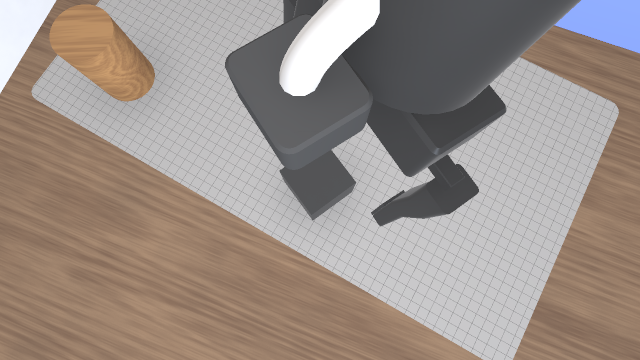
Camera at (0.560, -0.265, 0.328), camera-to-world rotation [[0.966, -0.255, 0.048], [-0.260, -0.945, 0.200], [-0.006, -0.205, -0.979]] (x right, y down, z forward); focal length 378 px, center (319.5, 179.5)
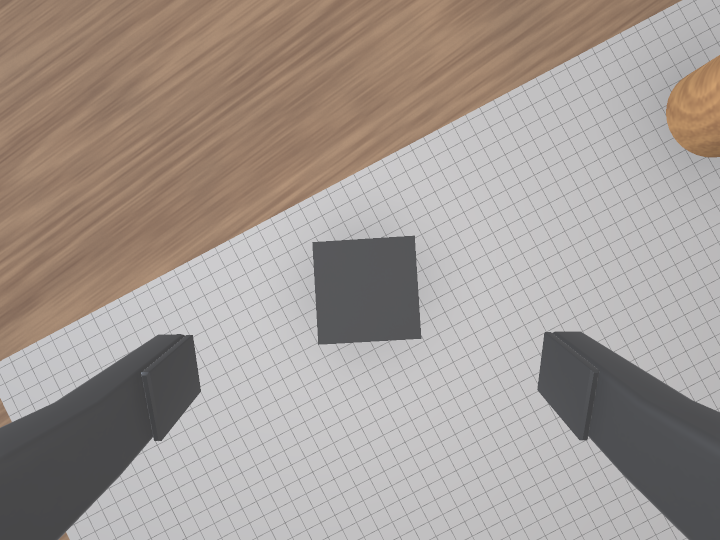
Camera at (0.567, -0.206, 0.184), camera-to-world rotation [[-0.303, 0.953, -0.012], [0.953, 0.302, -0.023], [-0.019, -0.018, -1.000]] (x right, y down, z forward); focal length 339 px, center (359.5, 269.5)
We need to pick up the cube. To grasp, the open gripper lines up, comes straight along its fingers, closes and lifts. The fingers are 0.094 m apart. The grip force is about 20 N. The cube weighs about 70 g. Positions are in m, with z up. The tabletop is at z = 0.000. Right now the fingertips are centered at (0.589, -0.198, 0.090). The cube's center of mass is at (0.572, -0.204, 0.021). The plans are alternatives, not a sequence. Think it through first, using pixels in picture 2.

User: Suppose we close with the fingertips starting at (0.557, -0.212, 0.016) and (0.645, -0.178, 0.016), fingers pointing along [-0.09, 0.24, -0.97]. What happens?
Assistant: Open fingertips: (360, 254) and (372, 445)
Their height above the table: 0.016 m
Way in: a finger hits the cube at (320, 241).
Answer: A finger hits the cube on the way in.

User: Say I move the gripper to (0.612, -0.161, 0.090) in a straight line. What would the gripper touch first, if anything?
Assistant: Path of the gripper's tip: (367, 362) to (471, 483)
Height above the table: 0.090 m to 0.090 m
Nothing is in the way.
Answer: Nothing

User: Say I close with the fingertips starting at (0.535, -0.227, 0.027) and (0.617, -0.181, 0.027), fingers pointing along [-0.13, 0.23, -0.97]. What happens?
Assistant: Open fingertips: (343, 197) and (384, 396)
Their height above the table: 0.027 m
Way in: clear.
The fingers overlap it by 0.019 m from their tips.
Width at the pads: 0.044 m
Once gripped, the pads press on it about 5° from head-on.
Weight: about 70 g
Center of mass: (366, 288)
The pads can hold that.
Answer: It's held firmly, and lifts cleanly.

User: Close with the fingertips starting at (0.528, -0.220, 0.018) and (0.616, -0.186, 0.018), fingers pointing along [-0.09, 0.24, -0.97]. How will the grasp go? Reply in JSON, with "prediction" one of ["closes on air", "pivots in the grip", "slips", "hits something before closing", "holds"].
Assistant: Open fingertips: (362, 191) and (374, 384)
Their height above the table: 0.018 m
Way in: clear.
The fingers overlap it by 0.028 m from their tips.
Width at the pads: 0.042 m
Once gripped, the pads press on it head-on.
Weight: about 70 g
Center of mass: (366, 288)
The pads can hold that.
Answer: {"prediction": "holds"}

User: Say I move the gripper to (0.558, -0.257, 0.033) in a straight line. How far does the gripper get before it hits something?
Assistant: Path of the gripper's tip: (367, 362) to (263, 222)
Height above the table: 0.090 m to 0.033 m
After 0.070 m, a finger hits the cube at (414, 260).
Answer: About 0.070 m
